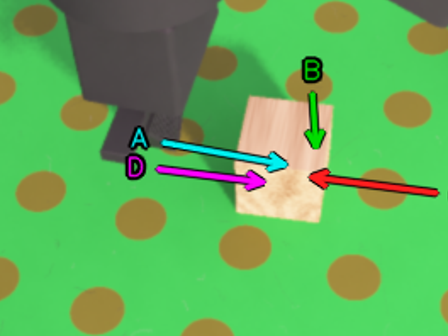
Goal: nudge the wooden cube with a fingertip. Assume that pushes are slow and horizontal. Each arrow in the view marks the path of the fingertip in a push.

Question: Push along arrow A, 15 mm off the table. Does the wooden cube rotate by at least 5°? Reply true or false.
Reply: false
